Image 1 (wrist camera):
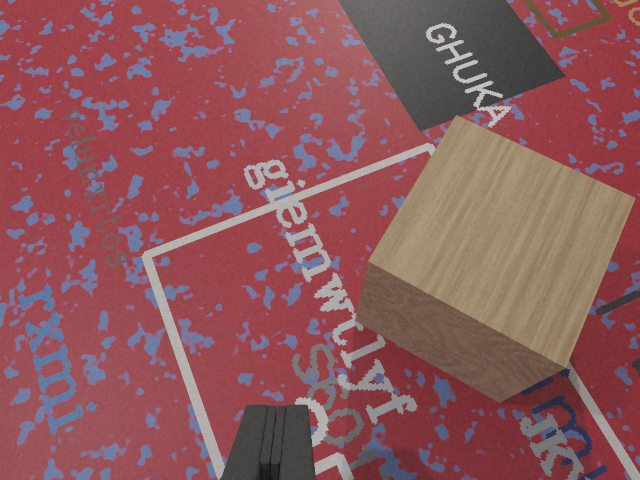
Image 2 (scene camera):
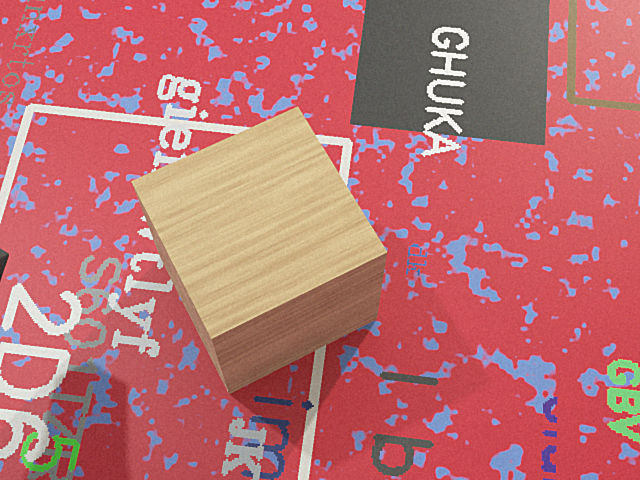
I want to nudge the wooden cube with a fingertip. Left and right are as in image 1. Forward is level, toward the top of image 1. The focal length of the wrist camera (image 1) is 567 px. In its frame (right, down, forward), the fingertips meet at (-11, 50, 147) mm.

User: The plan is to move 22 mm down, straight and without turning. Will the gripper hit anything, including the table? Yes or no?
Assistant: No
